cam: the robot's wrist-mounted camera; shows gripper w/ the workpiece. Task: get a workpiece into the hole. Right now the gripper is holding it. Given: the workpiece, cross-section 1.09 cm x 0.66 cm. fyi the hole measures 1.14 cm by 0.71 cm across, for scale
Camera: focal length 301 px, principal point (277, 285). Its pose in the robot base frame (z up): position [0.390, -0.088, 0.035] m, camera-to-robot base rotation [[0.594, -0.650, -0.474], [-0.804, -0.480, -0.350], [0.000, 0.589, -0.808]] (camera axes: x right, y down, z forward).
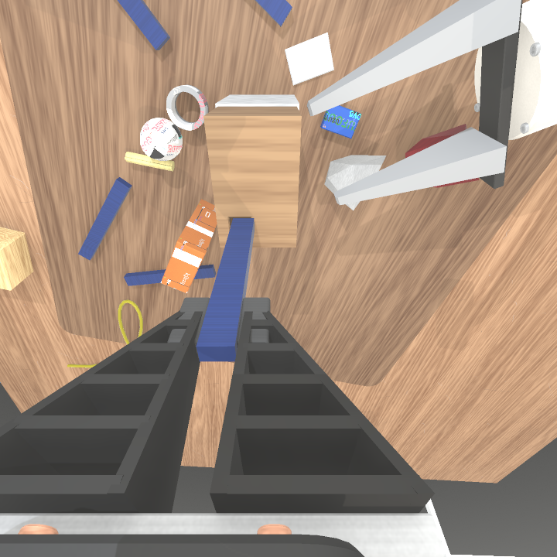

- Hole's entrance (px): (240, 224)
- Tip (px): (244, 223)
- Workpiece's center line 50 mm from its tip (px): (232, 278)
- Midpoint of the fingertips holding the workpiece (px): (228, 305)
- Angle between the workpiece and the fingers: 1°
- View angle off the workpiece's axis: 25°
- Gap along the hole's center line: 1.1 mm
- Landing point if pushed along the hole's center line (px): (244, 223)
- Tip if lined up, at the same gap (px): (240, 225)
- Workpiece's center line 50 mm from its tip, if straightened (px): (232, 278)
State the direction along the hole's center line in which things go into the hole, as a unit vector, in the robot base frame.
[0.00, 0.00, -1.00]
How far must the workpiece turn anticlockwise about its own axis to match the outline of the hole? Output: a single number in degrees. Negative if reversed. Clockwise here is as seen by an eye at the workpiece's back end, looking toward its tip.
0
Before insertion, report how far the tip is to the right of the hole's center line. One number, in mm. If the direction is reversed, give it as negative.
1.8
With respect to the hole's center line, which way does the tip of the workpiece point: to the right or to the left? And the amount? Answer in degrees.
0°
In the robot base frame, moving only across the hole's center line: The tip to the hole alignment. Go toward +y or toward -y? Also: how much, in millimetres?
+y, 1.3 mm
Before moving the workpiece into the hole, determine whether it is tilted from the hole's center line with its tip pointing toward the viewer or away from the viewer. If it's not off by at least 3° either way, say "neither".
neither
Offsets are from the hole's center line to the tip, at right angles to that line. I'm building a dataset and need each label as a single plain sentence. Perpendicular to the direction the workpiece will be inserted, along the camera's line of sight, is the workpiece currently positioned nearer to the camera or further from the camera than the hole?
It is positioned nearer to the camera.
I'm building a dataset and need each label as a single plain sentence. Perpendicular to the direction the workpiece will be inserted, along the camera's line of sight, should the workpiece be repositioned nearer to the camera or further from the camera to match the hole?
It should be repositioned further from the camera.
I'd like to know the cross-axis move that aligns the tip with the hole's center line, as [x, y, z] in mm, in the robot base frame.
[-1.7, 1.3, 0.0]
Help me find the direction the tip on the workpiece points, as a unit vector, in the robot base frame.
[0.00, 0.00, -1.00]
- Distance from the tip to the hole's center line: 2.2 mm
